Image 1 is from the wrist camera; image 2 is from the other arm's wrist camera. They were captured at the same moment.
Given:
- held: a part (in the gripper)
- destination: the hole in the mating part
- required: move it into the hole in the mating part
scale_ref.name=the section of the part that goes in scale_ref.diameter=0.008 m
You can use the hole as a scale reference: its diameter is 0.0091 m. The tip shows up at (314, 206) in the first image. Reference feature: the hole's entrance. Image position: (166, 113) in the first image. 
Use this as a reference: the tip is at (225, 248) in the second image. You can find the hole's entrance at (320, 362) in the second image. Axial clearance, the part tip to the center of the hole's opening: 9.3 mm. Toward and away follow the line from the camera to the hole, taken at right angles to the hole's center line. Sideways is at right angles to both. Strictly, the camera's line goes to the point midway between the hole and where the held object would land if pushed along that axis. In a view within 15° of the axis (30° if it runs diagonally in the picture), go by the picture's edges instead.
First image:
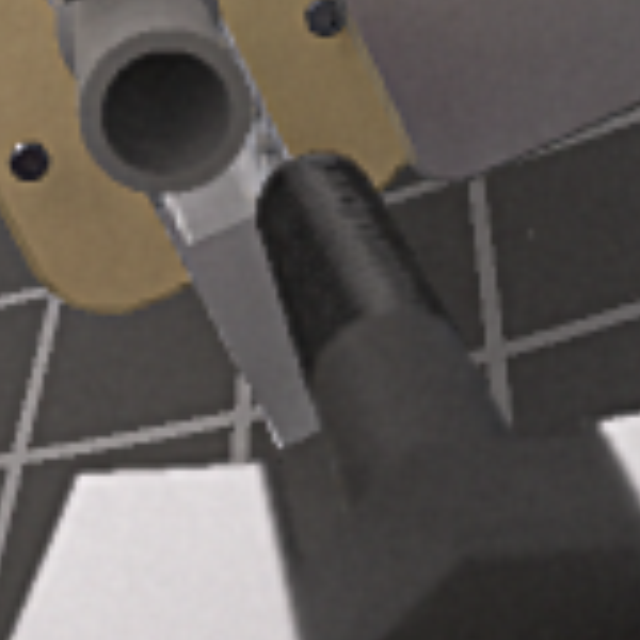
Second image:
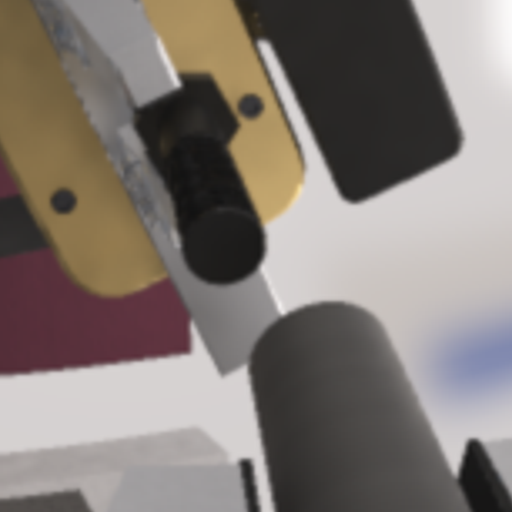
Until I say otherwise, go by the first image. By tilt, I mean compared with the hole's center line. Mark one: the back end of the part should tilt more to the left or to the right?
right
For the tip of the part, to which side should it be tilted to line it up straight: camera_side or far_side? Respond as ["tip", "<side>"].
["tip", "far_side"]
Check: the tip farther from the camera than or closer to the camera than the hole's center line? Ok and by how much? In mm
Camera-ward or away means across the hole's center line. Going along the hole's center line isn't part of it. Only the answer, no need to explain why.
Farther, 7 mm
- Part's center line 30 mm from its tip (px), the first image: (428, 468)
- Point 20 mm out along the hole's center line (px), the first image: (196, 212)
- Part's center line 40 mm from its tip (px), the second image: (185, 121)
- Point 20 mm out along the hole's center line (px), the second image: (283, 251)
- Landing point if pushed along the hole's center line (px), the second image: (236, 303)
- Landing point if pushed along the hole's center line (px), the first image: (289, 162)
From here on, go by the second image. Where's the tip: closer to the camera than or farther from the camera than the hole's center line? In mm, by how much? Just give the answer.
Closer, 8 mm
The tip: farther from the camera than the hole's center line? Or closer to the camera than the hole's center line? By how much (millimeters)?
Closer, 8 mm
